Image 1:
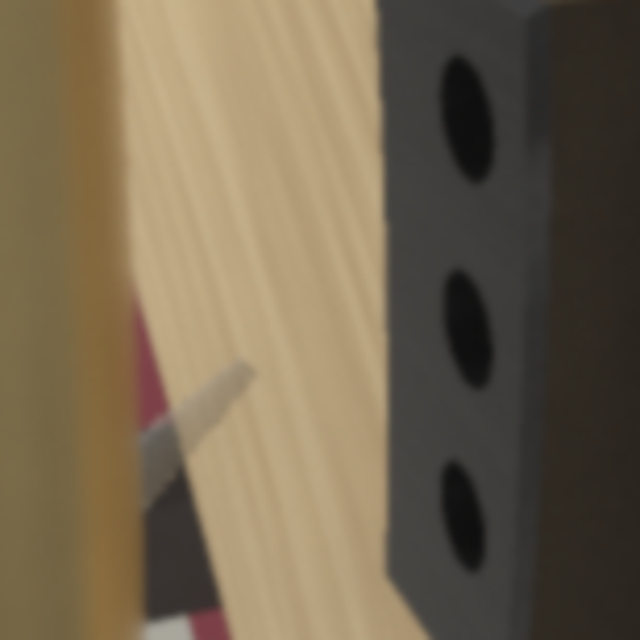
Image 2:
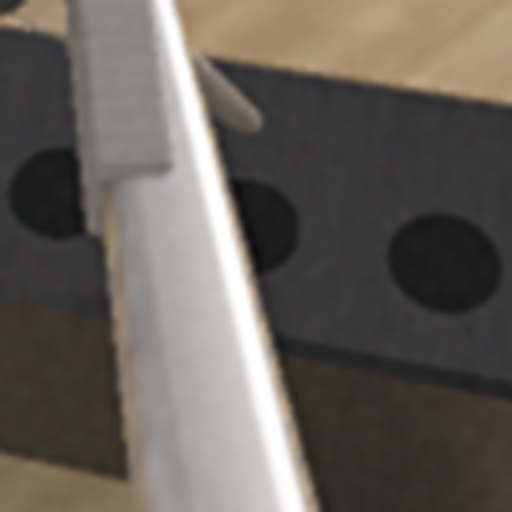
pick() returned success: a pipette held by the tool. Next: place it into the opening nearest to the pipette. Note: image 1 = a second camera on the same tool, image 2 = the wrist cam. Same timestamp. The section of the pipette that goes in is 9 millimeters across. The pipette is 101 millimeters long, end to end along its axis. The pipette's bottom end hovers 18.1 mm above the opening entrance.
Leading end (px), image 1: [248, 366]
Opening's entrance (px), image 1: [467, 329]
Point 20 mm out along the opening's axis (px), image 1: [224, 379]
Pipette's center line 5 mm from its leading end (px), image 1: [200, 413]
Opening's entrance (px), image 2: [246, 226]
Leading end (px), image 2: [252, 124]
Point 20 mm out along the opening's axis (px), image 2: [244, 110]
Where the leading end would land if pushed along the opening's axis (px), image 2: [253, 228]
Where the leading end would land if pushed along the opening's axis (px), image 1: [467, 322]
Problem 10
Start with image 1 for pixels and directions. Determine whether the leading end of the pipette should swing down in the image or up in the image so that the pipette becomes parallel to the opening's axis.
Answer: Down
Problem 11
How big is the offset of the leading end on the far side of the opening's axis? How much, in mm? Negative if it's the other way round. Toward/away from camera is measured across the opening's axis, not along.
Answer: -0.4
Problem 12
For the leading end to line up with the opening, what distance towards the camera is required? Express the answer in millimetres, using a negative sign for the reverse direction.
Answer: -0.4
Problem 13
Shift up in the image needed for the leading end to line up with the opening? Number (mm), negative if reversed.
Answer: -0.6
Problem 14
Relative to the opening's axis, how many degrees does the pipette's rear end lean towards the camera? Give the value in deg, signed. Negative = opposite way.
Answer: -10
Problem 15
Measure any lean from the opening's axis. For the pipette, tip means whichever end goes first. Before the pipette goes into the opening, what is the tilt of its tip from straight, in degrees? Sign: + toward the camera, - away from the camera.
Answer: +10°
